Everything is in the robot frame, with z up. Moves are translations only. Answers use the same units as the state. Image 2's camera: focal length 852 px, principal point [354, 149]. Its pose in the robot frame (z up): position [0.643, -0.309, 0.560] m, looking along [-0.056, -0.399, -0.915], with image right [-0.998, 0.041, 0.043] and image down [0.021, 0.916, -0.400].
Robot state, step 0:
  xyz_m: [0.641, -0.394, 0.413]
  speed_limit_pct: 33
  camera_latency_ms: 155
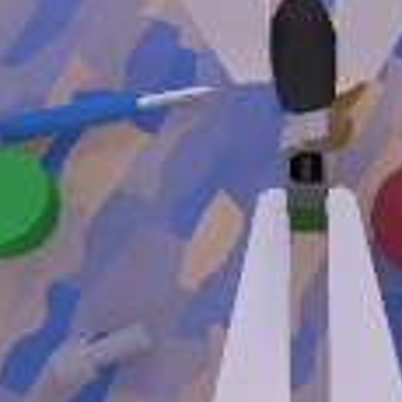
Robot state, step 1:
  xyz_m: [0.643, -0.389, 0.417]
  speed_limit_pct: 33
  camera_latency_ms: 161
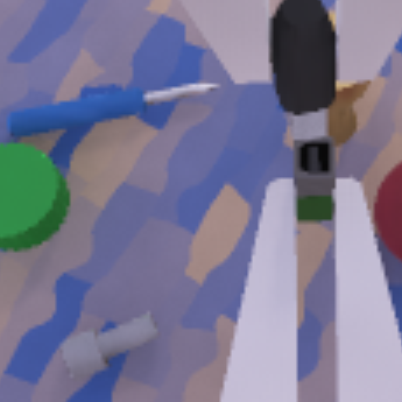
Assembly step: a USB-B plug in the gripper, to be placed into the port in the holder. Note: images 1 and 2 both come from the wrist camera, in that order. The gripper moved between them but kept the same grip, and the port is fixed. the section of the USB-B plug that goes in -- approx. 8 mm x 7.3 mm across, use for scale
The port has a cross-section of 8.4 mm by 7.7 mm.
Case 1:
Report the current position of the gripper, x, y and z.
[0.643, -0.389, 0.417]

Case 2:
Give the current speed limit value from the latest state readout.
33%

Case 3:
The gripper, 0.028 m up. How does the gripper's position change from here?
[0.000, 0.000, 0.028]
